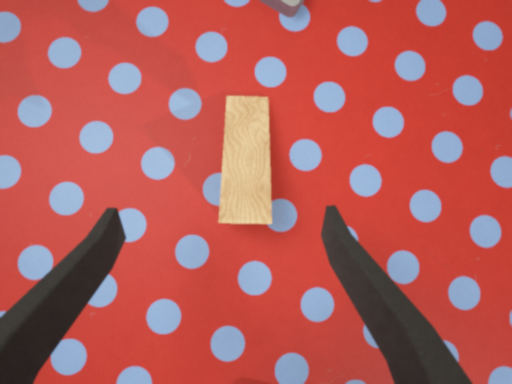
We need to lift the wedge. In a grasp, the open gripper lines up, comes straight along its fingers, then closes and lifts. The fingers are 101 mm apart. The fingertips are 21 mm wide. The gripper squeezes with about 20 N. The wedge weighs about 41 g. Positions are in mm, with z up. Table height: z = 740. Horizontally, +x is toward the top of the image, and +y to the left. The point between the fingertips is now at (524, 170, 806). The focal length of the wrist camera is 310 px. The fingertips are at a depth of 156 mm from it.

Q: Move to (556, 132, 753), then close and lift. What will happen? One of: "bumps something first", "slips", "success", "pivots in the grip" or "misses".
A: success

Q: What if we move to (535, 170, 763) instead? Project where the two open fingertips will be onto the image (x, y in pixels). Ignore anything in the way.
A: (149, 206) and (306, 204)

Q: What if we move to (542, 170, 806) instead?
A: (123, 188) and (322, 187)

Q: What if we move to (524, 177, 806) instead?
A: (108, 223) and (309, 221)
